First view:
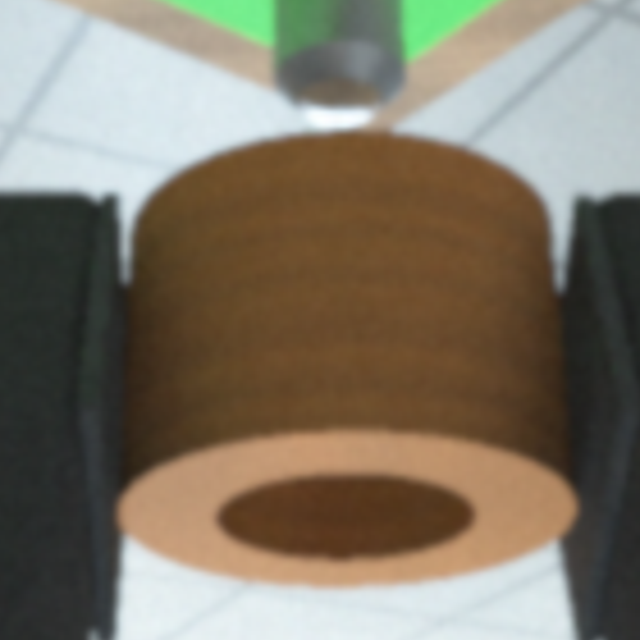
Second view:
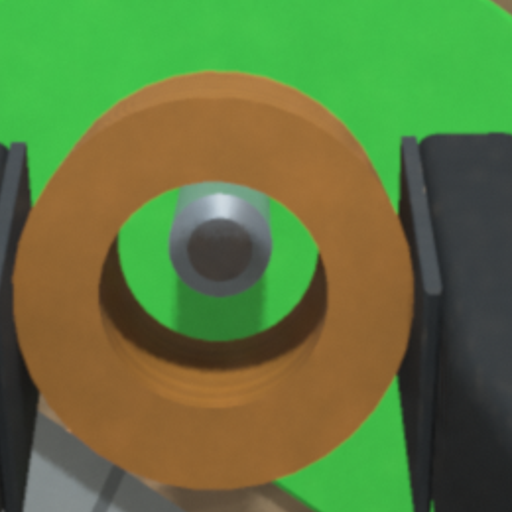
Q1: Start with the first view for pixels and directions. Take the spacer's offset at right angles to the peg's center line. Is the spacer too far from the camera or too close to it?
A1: Too far from the camera, by 3 mm.

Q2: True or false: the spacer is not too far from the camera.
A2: False
